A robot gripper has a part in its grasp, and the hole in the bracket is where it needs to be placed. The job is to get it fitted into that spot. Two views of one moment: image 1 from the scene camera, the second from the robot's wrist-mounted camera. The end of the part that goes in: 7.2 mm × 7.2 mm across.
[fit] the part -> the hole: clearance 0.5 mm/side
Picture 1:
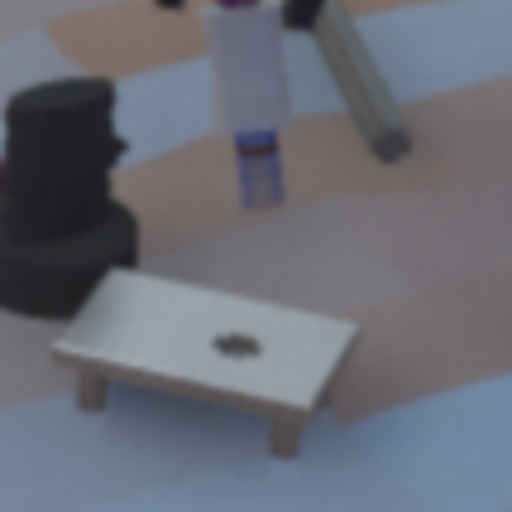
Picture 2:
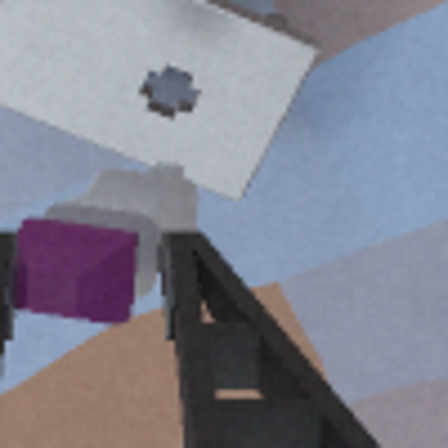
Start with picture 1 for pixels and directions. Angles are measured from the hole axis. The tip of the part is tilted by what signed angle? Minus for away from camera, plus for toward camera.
+17°
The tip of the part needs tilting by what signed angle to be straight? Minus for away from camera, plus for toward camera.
-17°
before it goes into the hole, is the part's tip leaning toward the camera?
yes
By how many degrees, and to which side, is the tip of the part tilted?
11° to the right
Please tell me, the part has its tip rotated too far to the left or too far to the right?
Too far to the right.
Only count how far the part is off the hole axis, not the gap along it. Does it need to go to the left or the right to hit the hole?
left
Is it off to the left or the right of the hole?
right
